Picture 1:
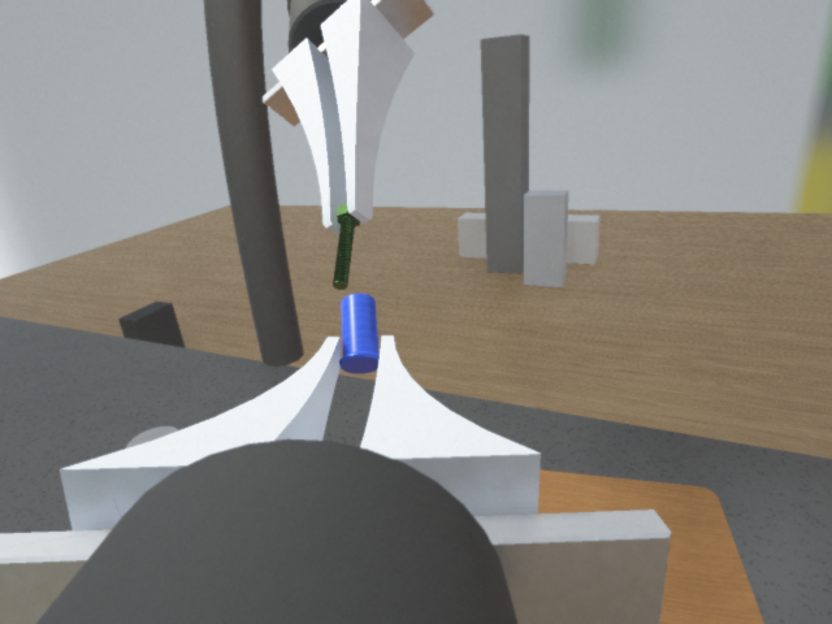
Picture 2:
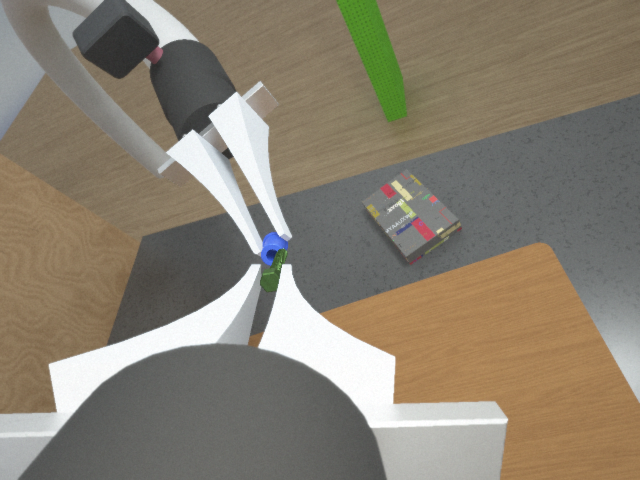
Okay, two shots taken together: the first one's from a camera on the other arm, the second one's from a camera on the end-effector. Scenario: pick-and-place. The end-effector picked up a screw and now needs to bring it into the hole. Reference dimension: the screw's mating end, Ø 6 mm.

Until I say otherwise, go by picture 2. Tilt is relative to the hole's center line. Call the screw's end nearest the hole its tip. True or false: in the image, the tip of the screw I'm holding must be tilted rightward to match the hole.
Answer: False
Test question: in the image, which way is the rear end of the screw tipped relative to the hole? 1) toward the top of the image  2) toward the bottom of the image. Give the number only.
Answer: 2
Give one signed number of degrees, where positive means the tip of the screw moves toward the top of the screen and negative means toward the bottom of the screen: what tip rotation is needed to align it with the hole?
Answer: -5
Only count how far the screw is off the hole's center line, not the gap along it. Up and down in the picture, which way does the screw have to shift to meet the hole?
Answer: Down
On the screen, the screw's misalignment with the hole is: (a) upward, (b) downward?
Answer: (a) upward
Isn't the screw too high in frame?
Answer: Yes
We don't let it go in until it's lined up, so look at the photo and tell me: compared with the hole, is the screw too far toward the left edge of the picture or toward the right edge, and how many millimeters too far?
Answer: Toward the right edge, 6.1 mm
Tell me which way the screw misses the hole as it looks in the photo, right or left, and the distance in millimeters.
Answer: Right, 6.1 millimeters
